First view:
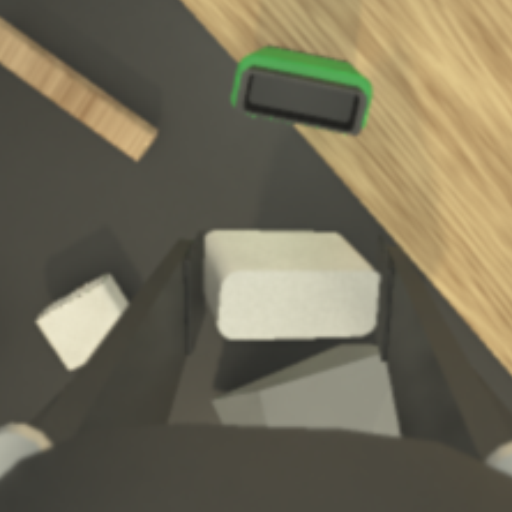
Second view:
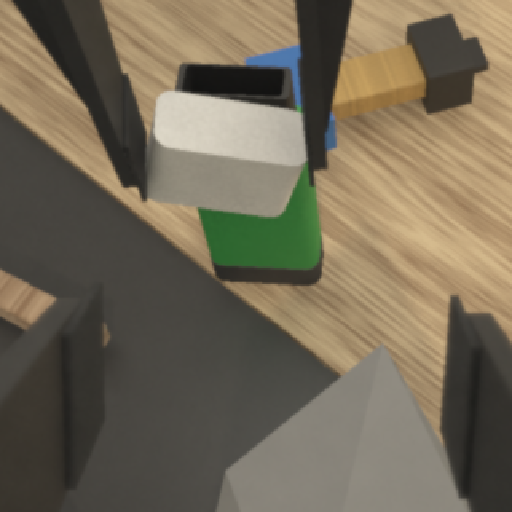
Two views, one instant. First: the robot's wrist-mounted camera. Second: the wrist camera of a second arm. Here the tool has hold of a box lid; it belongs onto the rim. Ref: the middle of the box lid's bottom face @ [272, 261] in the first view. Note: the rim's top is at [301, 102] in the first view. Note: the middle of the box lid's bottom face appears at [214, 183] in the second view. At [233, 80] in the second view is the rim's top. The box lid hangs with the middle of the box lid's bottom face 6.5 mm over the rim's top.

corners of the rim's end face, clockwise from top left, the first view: [242, 68], [369, 94], [359, 137], [233, 111]
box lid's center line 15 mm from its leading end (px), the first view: [293, 290]
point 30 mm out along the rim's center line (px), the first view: [299, 121]
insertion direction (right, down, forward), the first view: [-0.06, -0.31, 0.95]
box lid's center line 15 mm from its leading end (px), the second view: [227, 145]
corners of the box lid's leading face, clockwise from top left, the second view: [144, 146], [285, 167], [284, 219], [140, 200]
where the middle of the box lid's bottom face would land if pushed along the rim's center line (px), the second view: [219, 199]
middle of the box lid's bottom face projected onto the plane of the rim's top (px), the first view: [274, 251]
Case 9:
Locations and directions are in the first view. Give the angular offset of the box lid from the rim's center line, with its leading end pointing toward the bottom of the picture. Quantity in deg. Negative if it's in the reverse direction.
-4
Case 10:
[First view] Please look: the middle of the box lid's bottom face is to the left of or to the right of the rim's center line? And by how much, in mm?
left, 6 mm
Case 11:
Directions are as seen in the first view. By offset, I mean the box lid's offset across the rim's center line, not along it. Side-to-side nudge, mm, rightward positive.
6 mm
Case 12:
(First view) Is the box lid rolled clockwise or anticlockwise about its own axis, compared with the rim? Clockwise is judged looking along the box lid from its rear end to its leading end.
anticlockwise
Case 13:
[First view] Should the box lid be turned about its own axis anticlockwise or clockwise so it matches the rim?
clockwise
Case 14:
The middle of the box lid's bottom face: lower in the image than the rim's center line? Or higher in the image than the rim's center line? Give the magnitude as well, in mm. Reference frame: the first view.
lower, 32 mm
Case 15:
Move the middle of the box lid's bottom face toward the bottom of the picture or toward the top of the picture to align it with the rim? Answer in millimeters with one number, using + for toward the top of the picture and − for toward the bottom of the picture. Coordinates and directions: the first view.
32
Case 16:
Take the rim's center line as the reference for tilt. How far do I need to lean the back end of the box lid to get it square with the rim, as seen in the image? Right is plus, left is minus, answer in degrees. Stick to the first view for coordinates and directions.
-17°
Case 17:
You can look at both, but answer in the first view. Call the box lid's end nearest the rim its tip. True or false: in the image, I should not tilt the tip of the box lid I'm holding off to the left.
True
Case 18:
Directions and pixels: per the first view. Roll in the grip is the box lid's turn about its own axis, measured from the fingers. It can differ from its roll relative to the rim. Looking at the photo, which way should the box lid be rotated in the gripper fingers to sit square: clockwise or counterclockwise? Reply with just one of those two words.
counterclockwise
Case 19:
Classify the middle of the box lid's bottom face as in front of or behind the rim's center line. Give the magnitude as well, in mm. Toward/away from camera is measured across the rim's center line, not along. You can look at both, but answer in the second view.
in front, 31 mm
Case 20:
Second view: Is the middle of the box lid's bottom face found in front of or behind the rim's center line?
in front
